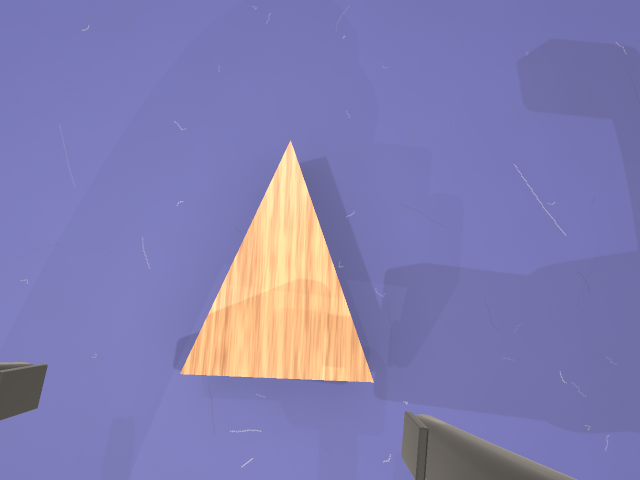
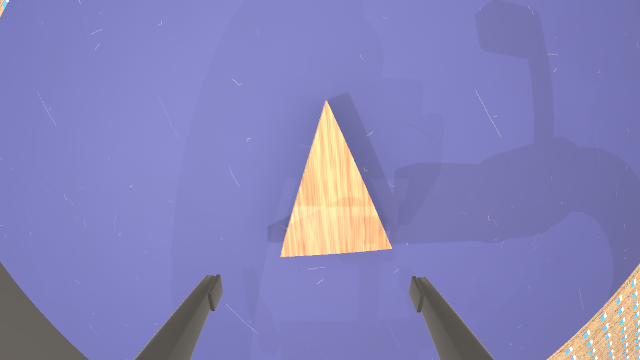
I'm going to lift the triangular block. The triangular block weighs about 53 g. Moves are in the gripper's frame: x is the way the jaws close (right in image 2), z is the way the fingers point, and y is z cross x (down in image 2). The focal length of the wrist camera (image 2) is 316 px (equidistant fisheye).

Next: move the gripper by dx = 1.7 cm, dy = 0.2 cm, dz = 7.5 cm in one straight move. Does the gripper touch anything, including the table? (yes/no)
yes

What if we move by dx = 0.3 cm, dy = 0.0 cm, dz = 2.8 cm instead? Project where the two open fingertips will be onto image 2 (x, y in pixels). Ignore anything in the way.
(237, 260) and (403, 261)

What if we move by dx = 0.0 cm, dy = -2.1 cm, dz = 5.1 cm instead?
(238, 217) and (394, 219)

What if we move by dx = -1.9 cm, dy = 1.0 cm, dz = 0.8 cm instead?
(198, 287) and (374, 293)

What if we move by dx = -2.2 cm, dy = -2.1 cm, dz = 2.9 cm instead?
(197, 228) and (367, 232)
